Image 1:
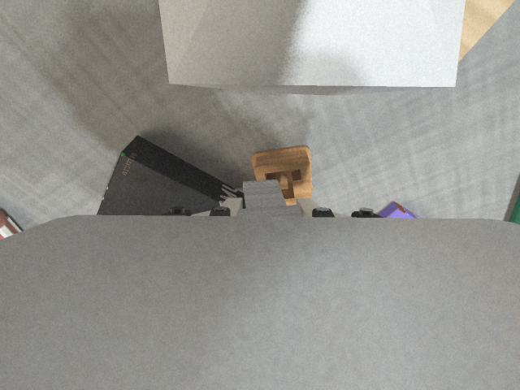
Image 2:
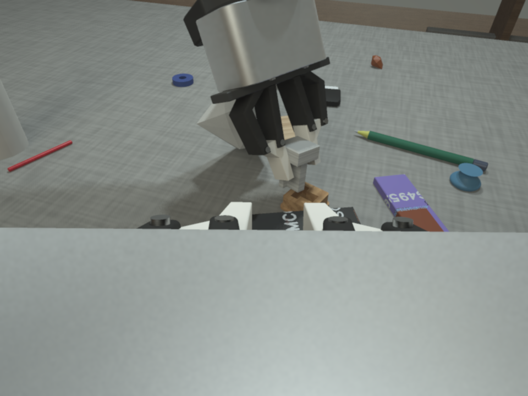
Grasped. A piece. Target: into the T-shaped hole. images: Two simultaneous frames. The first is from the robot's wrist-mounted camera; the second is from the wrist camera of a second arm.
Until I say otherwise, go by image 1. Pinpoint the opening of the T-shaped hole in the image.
(284, 185)
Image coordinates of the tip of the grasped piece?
(260, 194)
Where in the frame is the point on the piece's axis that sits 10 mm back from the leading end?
(262, 205)
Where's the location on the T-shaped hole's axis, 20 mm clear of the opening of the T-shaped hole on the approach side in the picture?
(286, 208)
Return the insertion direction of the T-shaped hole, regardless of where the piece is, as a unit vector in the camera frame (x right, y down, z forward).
[0.02, -0.61, 0.79]
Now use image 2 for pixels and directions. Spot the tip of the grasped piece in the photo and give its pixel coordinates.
(293, 187)
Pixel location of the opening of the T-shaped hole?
(306, 194)
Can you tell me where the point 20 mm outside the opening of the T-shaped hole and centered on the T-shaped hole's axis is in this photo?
(308, 176)
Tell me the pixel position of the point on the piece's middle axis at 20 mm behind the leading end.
(295, 166)
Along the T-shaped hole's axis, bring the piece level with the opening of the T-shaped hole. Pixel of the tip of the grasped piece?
(292, 199)
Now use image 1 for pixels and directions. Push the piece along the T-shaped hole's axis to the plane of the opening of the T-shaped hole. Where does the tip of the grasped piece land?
(260, 180)
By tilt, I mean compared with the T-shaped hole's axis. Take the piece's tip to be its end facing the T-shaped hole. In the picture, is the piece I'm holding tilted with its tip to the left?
Yes
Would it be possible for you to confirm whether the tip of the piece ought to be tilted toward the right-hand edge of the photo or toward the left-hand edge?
It ought to be tilted toward the right-hand edge.
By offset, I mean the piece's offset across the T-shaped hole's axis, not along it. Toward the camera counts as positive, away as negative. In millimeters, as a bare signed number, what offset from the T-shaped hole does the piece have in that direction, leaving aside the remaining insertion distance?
5
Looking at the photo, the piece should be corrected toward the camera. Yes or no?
No
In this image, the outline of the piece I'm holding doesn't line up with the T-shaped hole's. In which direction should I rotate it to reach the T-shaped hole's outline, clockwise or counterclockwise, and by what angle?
Counterclockwise, 10°.
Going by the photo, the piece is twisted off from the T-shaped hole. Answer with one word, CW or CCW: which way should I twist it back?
CCW
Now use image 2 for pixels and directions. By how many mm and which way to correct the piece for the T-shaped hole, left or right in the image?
12 mm right
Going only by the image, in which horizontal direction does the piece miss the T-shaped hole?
Leftward
